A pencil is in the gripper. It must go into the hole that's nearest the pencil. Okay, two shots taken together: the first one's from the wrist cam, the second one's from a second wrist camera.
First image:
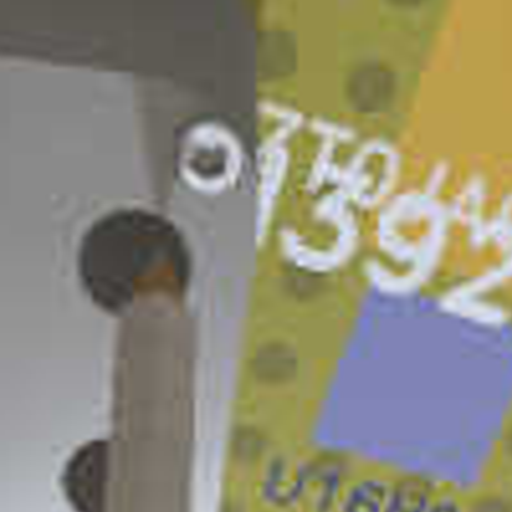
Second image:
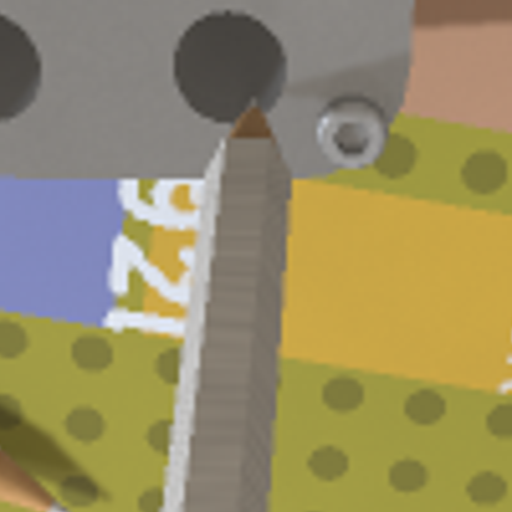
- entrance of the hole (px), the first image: (134, 266)
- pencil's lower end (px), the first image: (160, 255)
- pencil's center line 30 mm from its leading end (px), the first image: (150, 435)
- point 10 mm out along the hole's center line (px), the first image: (131, 321)
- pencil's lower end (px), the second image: (255, 103)
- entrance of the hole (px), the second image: (230, 69)
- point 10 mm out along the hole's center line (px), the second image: (224, 119)
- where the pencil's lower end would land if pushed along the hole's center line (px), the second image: (256, 92)
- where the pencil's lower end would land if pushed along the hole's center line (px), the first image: (160, 244)
